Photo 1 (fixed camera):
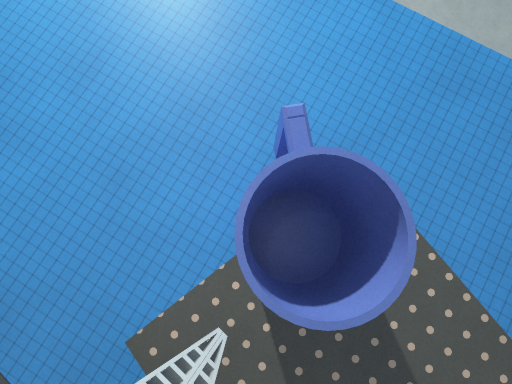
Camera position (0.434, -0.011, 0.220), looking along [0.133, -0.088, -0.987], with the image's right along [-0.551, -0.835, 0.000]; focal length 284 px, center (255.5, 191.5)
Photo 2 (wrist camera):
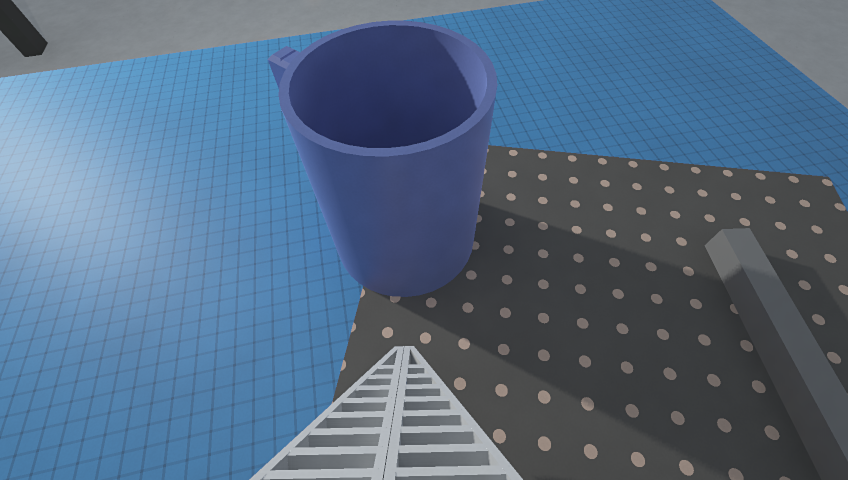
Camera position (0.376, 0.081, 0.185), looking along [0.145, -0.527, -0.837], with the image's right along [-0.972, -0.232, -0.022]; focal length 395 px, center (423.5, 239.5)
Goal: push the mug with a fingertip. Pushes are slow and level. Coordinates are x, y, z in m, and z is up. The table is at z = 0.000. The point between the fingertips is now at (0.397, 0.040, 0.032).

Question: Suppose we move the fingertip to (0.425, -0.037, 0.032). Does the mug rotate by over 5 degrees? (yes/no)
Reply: no

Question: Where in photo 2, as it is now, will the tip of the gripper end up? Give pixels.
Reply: (390, 195)

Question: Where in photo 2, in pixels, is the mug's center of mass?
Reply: (389, 177)
